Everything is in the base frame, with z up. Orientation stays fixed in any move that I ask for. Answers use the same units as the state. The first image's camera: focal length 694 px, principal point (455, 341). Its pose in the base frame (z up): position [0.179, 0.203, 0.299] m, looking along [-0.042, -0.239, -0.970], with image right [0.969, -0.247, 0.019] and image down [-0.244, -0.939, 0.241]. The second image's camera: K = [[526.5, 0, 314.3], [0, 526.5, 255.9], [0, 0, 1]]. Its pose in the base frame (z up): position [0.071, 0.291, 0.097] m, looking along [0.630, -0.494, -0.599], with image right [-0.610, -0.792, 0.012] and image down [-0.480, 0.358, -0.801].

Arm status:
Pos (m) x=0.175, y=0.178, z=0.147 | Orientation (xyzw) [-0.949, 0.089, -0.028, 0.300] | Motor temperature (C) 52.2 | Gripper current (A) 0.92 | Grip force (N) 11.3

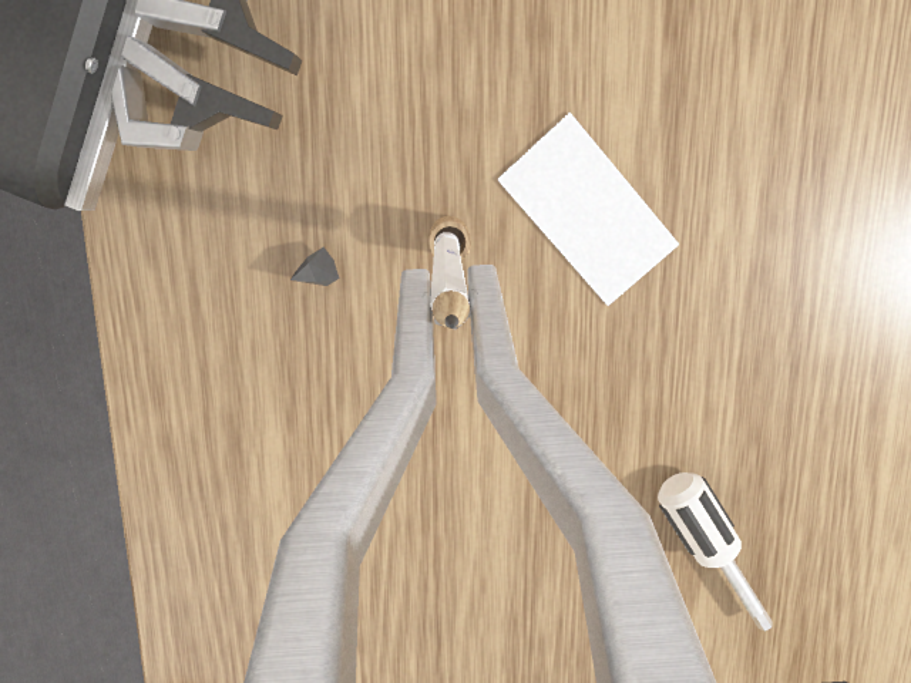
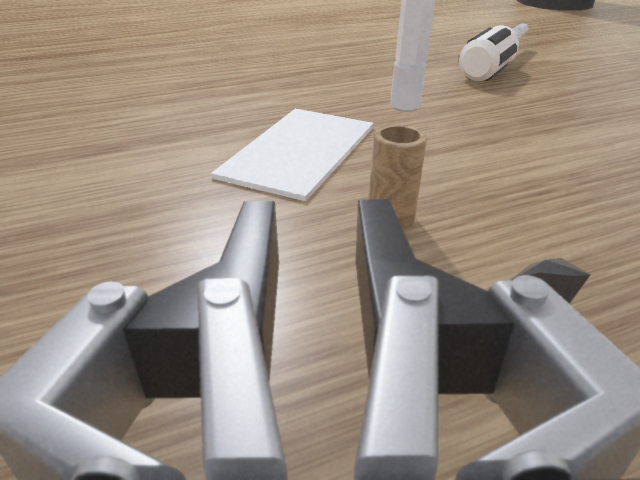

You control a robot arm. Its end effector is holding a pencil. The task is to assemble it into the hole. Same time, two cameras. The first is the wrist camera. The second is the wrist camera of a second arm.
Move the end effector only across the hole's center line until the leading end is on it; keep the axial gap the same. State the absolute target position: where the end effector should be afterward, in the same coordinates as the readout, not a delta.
x=0.176, y=0.177, z=0.147
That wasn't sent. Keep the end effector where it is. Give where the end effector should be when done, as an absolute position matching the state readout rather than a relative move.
x=0.175, y=0.178, z=0.147
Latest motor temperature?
52.2 C
